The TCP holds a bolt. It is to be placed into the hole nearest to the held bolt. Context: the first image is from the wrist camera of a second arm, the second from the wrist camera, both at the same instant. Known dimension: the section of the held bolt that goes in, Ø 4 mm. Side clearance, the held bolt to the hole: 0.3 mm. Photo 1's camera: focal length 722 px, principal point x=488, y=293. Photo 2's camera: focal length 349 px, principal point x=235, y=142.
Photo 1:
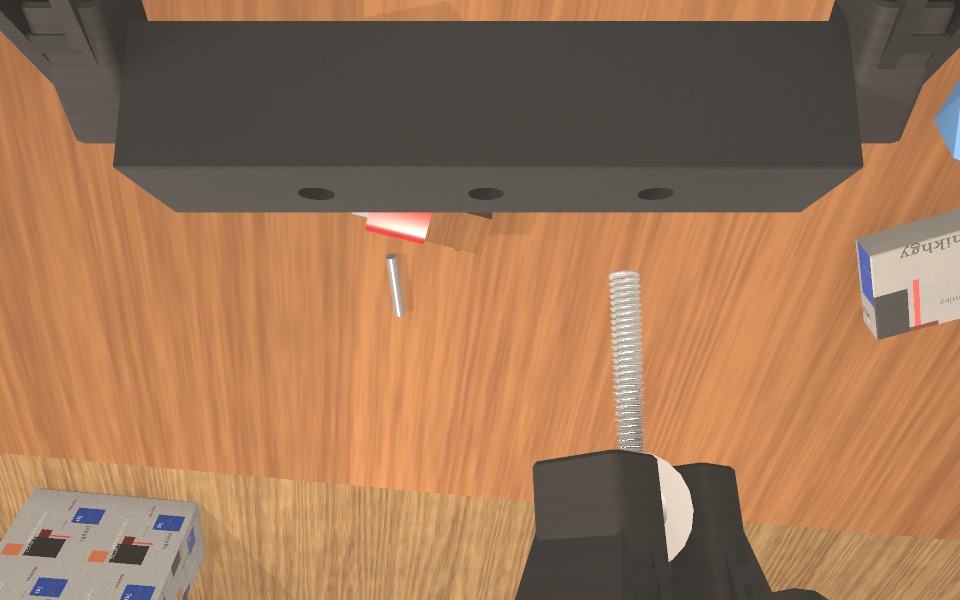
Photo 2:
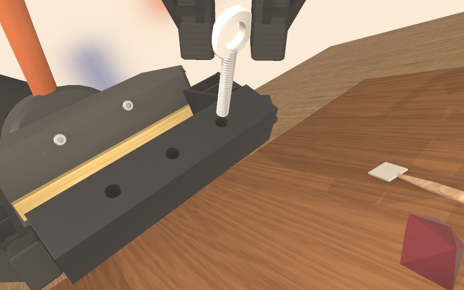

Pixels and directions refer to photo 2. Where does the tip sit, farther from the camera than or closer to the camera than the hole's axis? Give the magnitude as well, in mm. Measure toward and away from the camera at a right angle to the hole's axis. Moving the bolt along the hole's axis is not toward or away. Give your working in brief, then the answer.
Photo 2: tip at x=222, y=112, hole at x=221, y=122
Photo 1: tip at x=624, y=273, hole at x=655, y=194
Let g be the gap along the axis, d the offset away from photo 2's camera, and s the offset to the right in photo 2
s ≈ -0.2 mm
In photo 2 it looks 3.0 mm out along the axis: 0.68 g + 0.73 d = 3.0
In photo 1 it looks 9.8 mm out along the axis: 0.95 g - 0.15 d + 0.28 s = 9.8
Solving: g = 9.6 mm, d = -4.8 mm
=> 4.8 mm closer

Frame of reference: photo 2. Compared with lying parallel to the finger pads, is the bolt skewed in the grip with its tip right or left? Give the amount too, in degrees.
6° left

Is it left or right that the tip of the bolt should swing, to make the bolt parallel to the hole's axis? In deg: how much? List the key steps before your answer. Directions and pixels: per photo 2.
Tip at x=222, y=112
30 mm back along its center line: x=232, y=30
If it were straight, that would be at x=232, y=30
The difference has a component of 0.3 px right
At about 3.94 px/mm, that's 0.3 / 3.94 = 0.1 mm
Its back end leans asin(0.1 / 30) = 0° that way
=> 0°

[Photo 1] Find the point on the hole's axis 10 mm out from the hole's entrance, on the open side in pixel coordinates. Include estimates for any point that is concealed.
x=659, y=271

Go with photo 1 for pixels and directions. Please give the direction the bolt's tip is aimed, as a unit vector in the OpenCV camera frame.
[0.00, -0.98, 0.19]

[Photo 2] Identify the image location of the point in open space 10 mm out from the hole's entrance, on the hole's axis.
x=224, y=101

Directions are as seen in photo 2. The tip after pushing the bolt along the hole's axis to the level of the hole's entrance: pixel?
x=219, y=132

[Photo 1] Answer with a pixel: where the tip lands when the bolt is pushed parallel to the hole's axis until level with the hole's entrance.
x=621, y=201
